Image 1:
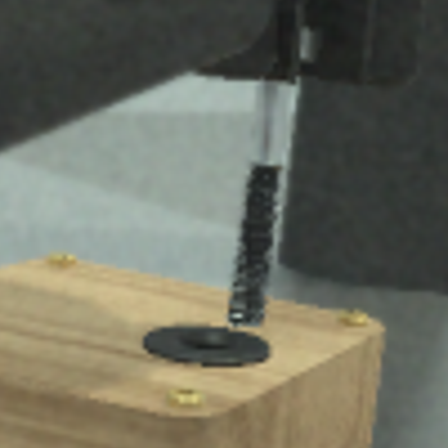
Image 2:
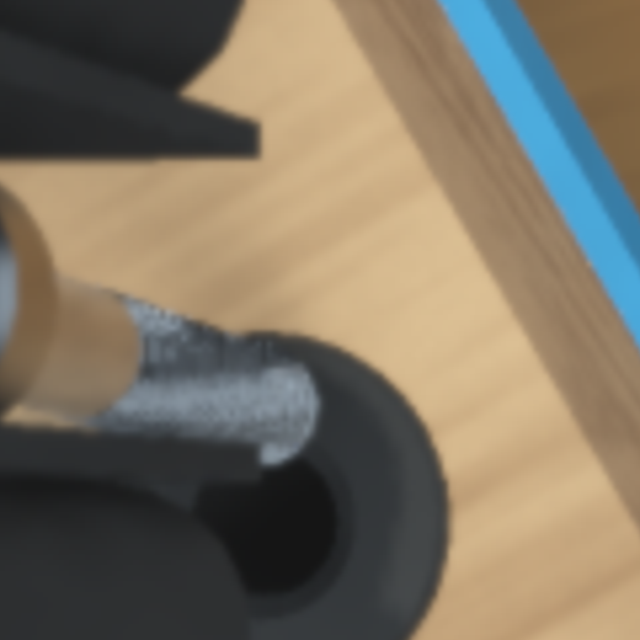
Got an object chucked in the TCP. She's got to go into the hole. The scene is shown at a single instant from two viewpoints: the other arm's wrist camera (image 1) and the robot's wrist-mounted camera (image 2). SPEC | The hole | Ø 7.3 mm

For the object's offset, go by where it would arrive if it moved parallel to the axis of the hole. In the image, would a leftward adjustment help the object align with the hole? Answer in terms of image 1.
Yes
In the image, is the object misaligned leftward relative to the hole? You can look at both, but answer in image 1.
No
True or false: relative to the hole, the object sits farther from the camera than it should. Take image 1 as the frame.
True
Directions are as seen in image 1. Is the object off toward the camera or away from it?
away
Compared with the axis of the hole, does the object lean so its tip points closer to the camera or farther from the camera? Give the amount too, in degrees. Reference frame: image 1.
closer, 6°
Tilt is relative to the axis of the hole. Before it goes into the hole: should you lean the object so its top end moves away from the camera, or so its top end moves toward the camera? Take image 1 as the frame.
toward
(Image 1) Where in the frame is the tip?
x=244, y=324
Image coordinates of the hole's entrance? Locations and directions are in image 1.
x=208, y=341
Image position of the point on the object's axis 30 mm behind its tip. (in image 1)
x=271, y=119
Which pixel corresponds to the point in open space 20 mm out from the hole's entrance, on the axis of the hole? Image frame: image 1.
x=225, y=202
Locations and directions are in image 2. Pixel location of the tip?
x=260, y=406
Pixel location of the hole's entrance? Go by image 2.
x=258, y=521
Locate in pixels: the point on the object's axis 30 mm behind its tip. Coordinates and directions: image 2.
x=16, y=333
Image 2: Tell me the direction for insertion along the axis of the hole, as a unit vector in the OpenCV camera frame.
[0.11, -0.04, 0.99]
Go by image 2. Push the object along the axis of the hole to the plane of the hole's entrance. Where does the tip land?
x=271, y=407
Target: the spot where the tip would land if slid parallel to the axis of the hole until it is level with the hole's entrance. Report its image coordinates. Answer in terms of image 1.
x=242, y=339
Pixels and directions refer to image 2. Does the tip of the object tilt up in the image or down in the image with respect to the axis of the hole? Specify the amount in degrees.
down, 4°
